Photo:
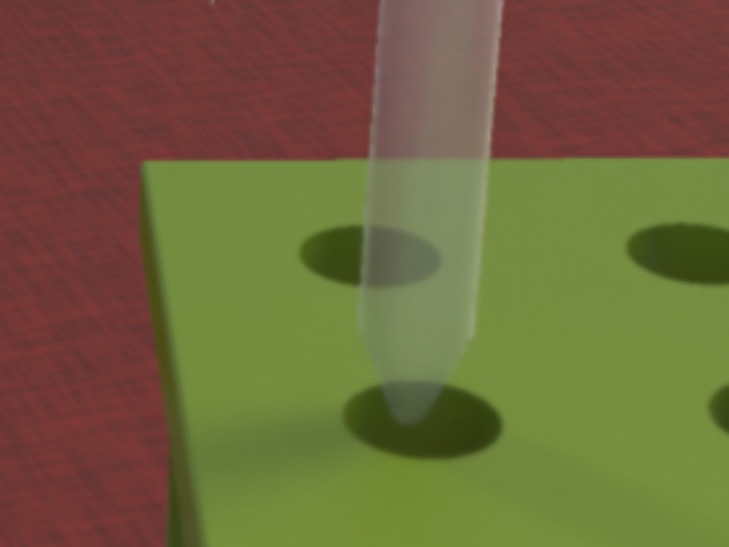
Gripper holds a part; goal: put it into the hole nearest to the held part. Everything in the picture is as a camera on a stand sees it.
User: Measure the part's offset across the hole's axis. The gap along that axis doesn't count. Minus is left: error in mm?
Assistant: -1 mm

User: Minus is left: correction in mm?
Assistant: 1 mm

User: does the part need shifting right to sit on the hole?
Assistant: yes
